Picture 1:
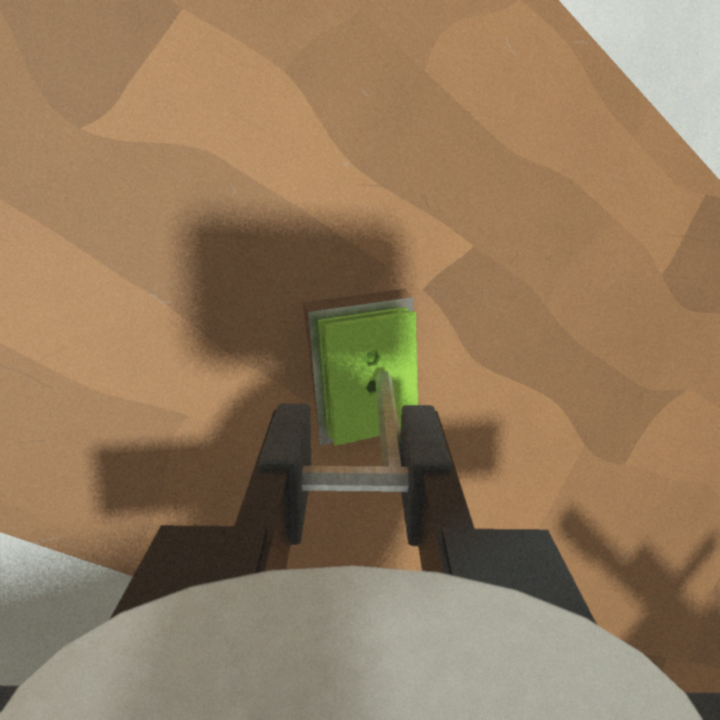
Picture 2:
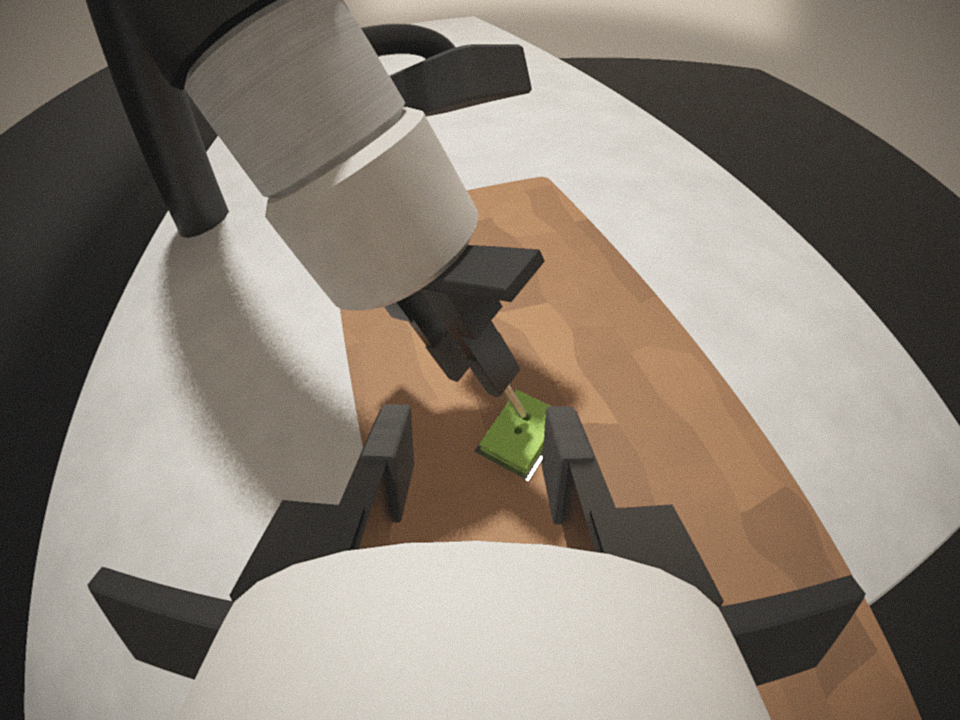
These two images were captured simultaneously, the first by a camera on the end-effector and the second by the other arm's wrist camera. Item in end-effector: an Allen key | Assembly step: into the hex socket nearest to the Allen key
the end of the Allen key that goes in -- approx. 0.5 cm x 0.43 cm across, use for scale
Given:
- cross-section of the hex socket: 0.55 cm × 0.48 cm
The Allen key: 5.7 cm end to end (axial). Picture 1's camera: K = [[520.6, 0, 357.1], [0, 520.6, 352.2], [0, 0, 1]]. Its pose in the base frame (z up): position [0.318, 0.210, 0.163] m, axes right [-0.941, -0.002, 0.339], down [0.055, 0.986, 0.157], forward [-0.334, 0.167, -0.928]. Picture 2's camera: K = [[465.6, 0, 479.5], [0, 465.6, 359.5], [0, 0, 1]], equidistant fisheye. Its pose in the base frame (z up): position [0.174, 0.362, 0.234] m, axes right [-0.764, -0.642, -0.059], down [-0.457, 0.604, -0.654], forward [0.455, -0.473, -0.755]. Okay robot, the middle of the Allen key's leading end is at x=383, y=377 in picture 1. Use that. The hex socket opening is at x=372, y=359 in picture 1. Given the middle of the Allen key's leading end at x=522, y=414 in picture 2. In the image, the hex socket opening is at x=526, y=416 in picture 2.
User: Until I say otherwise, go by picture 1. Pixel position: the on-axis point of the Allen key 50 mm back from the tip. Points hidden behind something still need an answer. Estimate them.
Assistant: x=393, y=467

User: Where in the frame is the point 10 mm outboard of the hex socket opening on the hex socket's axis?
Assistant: x=385, y=368

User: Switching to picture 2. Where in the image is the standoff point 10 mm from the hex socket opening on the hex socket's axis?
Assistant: x=525, y=408

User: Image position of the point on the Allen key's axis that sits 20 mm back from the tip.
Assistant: x=508, y=393

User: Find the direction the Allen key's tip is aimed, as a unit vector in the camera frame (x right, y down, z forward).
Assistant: [0.43, 0.65, 0.63]

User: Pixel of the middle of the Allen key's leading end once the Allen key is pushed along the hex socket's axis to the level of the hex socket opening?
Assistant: x=523, y=421

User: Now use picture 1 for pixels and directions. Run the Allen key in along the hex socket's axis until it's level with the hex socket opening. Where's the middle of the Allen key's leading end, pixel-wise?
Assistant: x=373, y=369

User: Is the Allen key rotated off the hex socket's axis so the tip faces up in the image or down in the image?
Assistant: up

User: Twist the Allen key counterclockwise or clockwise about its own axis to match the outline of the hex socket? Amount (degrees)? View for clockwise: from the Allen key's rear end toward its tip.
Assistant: counterclockwise, 4°

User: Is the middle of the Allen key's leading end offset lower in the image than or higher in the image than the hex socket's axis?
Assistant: lower

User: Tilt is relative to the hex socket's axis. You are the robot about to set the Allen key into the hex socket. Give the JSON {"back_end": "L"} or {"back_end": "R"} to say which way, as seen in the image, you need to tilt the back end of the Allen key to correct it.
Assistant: {"back_end": "R"}

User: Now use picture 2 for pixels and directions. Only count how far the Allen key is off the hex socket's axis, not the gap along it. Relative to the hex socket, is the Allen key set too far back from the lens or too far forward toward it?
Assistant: Too far forward toward the lens, 2.8 mm.

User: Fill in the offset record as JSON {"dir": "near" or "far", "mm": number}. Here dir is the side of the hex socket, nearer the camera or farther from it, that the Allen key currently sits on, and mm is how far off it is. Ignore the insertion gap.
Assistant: {"dir": "near", "mm": 2.8}

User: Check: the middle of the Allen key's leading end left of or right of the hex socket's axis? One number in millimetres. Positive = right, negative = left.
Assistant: -1.9

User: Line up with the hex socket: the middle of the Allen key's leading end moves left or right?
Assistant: right
